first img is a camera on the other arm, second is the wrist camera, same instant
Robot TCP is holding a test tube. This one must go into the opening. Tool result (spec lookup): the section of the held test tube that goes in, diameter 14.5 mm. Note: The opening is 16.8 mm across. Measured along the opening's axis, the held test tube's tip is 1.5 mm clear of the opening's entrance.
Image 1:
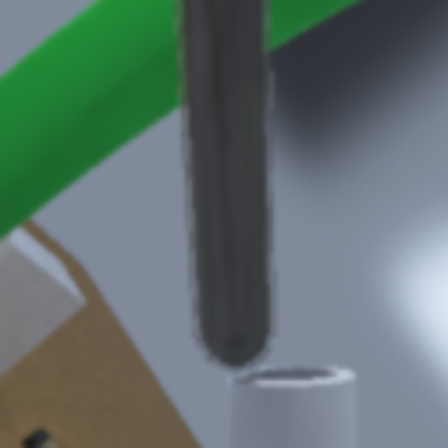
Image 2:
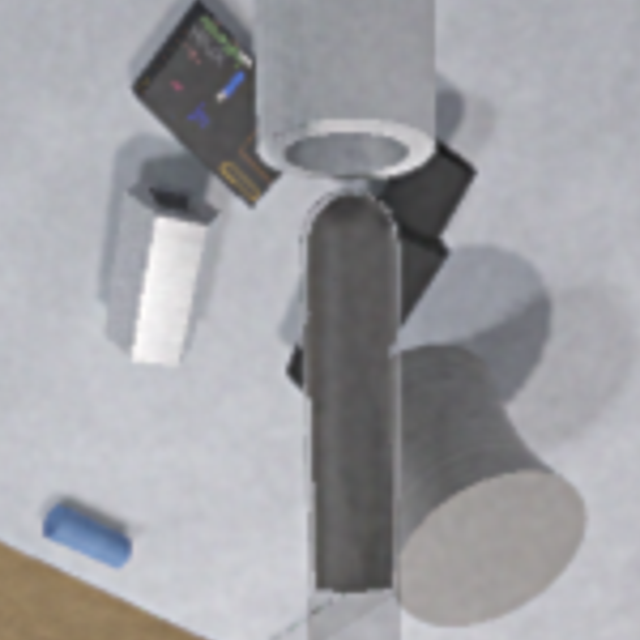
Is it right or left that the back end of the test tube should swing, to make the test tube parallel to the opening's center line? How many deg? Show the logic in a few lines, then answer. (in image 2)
Tip at [347, 191]
50 mm back along its center line: [352, 539]
If it were straight, that would be at [352, 539]
The difference has a component of 0.2 px right
At about 6.33 px/mm, that's 0.2 / 6.33 = 0.0 mm
Its back end leans asin(0.0 / 50) = 0° that way
Answer: 0 degrees
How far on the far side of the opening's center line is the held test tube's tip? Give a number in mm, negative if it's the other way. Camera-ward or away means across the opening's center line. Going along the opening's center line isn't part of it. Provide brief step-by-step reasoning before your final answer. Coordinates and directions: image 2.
Image 2: tip at [347, 191], opening at [346, 154]
Image 1: tip at [236, 370], opening at [291, 374]
Let g be the gap along the axis, d the offset away from image 2's camera, and s the offset to the right in image 2
s ≈ 0.1 mm
In image 2 it looks 4.6 mm out along the axis: 0.96 g + 0.29 d = 4.6
In image 1 it looks -9.7 mm across the axis (right is positive): -0.9 d + 0.43 s = -9.7
Solving: g = 1.5 mm, d = 10.8 mm
Answer: 10.8
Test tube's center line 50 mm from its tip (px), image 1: [224, 48]
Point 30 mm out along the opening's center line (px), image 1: [288, 197]
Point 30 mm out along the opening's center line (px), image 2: [349, 390]
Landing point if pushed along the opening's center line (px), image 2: [347, 179]
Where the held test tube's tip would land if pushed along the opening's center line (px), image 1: [236, 378]
